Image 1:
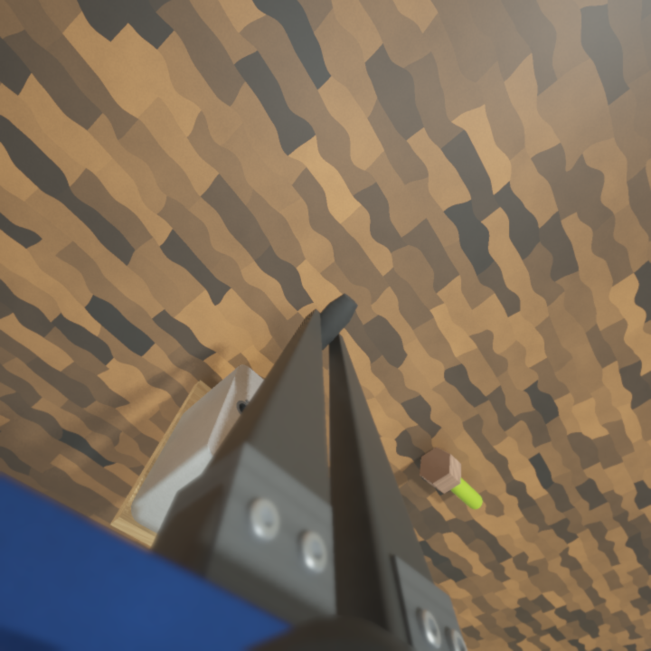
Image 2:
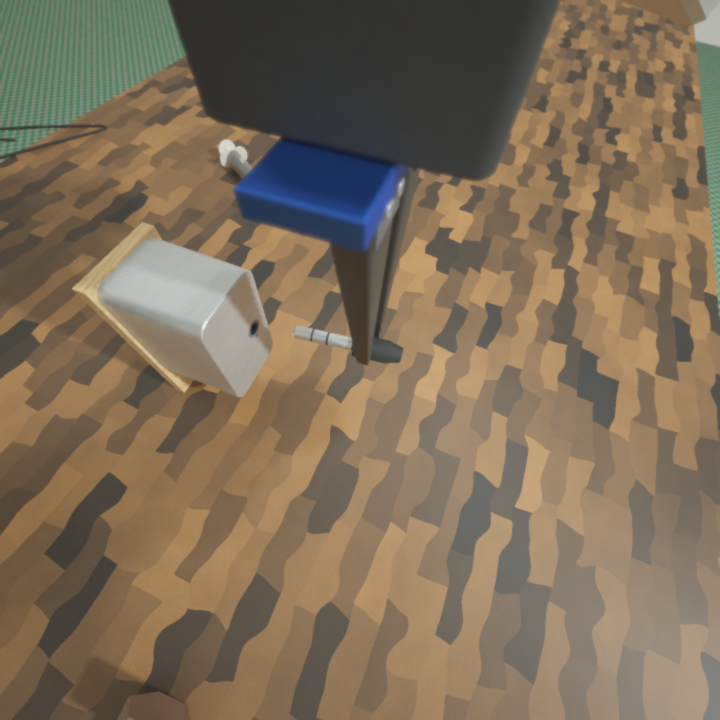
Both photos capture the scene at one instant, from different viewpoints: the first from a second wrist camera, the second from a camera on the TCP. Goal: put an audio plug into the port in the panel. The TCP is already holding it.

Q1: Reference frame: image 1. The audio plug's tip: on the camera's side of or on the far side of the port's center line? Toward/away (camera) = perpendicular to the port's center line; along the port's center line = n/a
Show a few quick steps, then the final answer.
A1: Image 1: tip at [270, 388], port at [244, 409]
Image 2: tip at [294, 331], port at [254, 328]
Let g be the gap along the axis, d the offset away from image 1's camera, and s the offset downward in image 1
s ≈ -0.2 mm
In image 1 it looks 14.0 mm out along the axis: 0.83 g + 0.55 d = 14.0
In image 2 it looks -5.7 mm across the axis (down is positive): 0.76 d + 0.65 s = -5.7
Solving: g = 21.7 mm, d = -7.3 mm
Answer: Camera's side

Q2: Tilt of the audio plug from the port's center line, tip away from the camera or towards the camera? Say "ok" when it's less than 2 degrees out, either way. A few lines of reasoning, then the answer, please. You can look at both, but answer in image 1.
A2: If it were straight, the audio plug would be seen about 62° from end-on
It's seen about 59° from end-on
Its rear end leans 62 - 59 = 3° towards the camera, so its tip points away from the camera
Answer: Away

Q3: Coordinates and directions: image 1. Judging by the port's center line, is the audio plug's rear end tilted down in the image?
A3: No

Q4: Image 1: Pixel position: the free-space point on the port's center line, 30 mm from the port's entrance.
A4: [289, 373]

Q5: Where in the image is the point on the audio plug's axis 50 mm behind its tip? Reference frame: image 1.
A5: [345, 305]

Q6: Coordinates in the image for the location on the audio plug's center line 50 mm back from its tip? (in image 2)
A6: [395, 353]

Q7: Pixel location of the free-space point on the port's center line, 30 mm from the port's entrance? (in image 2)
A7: [308, 348]

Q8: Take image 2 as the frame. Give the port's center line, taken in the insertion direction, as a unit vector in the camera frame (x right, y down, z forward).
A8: [-0.93, -0.34, 0.12]

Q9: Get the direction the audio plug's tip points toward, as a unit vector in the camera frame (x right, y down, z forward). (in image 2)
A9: [-0.97, -0.22, 0.05]

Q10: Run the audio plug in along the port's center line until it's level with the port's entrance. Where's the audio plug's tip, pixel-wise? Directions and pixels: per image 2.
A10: [254, 316]

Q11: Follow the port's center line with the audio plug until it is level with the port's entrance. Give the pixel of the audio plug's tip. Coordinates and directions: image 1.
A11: [236, 415]

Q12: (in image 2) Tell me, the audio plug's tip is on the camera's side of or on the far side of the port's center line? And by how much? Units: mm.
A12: Camera's side, 4.5 mm

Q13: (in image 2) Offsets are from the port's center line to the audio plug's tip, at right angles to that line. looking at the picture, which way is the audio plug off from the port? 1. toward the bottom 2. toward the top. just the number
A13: 2
